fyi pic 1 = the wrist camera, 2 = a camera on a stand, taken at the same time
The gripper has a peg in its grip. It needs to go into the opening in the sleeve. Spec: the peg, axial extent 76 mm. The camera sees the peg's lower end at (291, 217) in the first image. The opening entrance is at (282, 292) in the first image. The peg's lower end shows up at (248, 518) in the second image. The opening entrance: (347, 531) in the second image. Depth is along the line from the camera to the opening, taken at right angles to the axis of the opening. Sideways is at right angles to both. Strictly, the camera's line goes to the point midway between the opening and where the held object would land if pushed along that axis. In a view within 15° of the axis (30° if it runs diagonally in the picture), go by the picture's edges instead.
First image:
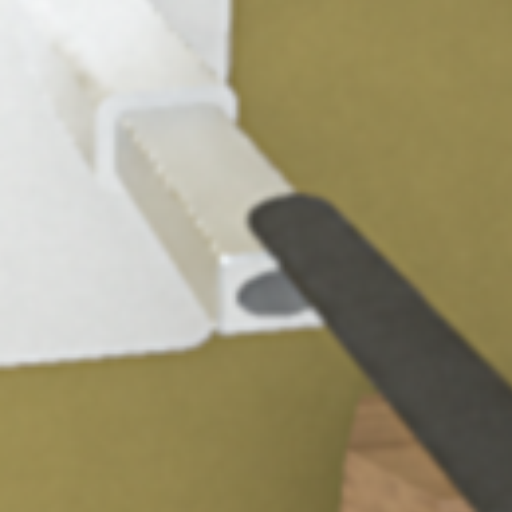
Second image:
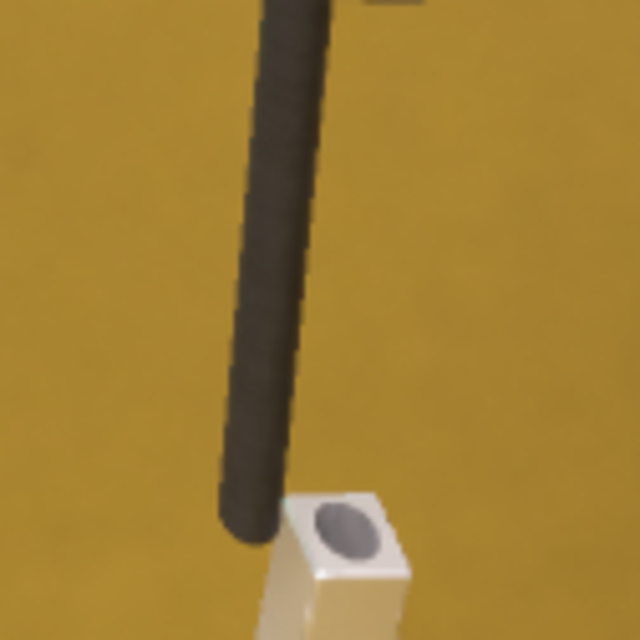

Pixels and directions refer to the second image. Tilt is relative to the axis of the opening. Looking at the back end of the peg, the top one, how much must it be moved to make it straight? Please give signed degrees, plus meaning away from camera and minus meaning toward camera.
+5.1°
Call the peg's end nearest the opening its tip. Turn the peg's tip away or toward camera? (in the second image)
toward
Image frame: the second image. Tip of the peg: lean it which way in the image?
Left
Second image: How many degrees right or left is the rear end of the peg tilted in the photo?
3.9° left.
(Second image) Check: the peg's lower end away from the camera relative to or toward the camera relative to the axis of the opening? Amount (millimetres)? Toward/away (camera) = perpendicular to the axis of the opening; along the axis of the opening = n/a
3.2 mm toward
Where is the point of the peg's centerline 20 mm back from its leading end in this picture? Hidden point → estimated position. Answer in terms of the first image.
(380, 317)
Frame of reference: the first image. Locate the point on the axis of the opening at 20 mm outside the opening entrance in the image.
(380, 422)
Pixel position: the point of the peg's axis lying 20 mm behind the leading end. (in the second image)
(269, 303)
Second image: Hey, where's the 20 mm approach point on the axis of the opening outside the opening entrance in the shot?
(392, 308)
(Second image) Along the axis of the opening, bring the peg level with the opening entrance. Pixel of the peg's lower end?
(245, 536)
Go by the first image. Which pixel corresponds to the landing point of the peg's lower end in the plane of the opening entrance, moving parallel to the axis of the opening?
(283, 208)
